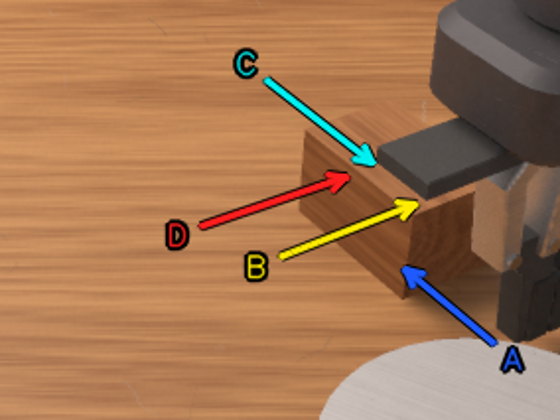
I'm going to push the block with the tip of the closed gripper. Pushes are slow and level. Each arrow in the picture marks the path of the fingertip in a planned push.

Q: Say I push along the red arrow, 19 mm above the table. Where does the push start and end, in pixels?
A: From (201, 226) to (345, 177)

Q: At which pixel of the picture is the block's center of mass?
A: (396, 195)

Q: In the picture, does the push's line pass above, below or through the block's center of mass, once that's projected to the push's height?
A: Above it

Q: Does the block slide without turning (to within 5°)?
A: No
